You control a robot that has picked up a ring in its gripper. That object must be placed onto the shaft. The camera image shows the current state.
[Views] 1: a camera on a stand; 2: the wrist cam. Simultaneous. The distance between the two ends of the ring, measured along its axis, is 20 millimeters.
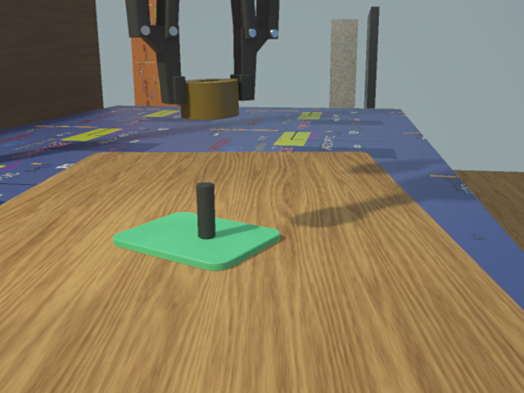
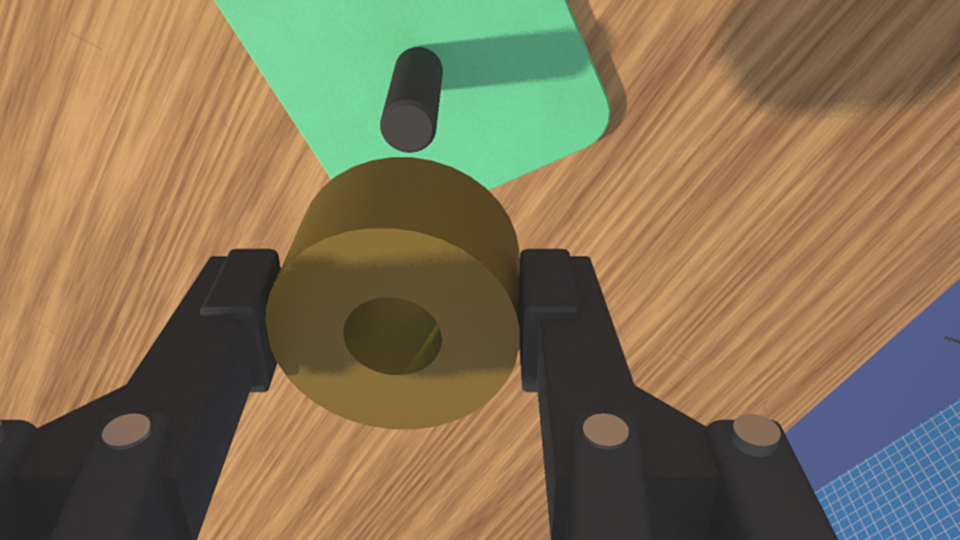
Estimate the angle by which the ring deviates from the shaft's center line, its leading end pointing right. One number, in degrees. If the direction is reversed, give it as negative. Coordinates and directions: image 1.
2
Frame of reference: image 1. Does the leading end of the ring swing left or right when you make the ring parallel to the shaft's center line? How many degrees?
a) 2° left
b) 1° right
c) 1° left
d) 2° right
a
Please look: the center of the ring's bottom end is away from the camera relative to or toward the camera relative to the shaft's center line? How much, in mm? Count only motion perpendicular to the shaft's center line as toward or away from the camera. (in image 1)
Toward, 2 mm
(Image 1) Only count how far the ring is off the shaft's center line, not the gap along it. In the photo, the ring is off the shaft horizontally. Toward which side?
The right side
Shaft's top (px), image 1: (205, 183)
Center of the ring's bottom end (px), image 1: (210, 115)
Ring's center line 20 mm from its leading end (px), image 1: (208, 80)
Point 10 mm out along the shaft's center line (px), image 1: (204, 167)
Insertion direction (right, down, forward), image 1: [0.00, 0.97, 0.24]
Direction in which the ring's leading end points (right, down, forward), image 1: [0.03, 0.96, 0.27]
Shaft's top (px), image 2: (408, 128)
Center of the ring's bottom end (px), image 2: (409, 256)
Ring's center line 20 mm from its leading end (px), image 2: (392, 337)
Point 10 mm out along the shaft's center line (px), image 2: (403, 150)
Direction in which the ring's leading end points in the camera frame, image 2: [0.04, -0.55, 0.83]
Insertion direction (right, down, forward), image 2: [0.00, -0.54, 0.84]
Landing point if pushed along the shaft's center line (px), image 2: (424, 145)
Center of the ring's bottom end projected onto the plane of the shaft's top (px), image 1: (212, 184)
